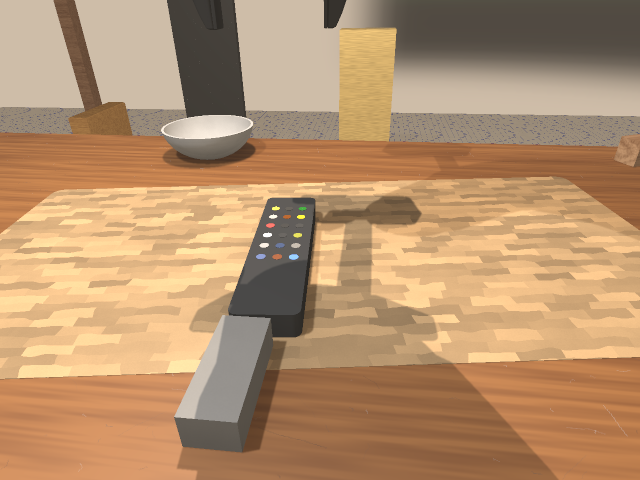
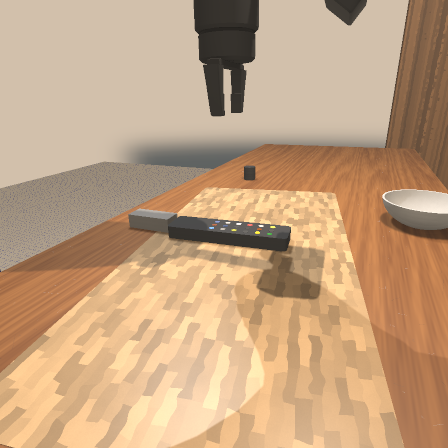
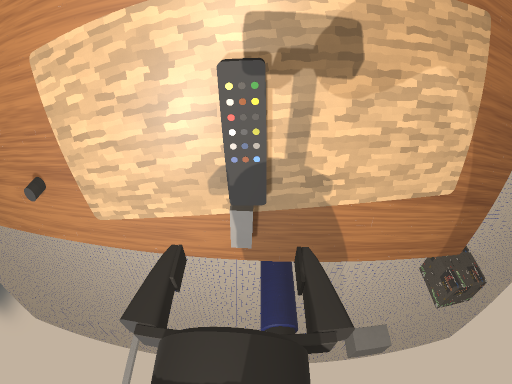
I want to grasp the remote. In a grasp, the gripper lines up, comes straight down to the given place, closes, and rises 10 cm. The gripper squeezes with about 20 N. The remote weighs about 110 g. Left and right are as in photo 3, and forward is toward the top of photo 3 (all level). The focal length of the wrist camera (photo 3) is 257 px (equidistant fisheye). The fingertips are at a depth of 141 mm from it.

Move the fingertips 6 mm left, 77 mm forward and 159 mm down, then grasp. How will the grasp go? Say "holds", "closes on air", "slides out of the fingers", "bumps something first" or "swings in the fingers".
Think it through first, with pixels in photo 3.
Open fingertips: [208, 63] and [274, 62]
Their height above the table: 6 mm
Way in: clear.
The fingers overlap it by 12 mm from their tips.
Width at the pads: 44 mm
Once gripped, the pads press on it head-on.
Weight: about 110 g
Center of mass: [245, 138], 81 mm horizontally from the middle of where it's gripped
The pads can hold that.
Answer: holds

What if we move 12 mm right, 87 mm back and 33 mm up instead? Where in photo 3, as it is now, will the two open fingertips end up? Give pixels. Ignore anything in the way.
[217, 355] and [299, 355]

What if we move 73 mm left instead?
[83, 243] and [168, 251]

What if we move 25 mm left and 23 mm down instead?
[156, 223] and [251, 225]

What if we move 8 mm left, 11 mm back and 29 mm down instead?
[185, 229] and [277, 230]

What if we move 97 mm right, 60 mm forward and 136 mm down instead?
[319, 86] and [382, 93]

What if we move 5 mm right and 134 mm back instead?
[218, 337] and [283, 338]

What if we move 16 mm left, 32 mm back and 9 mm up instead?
[168, 291] and [264, 296]
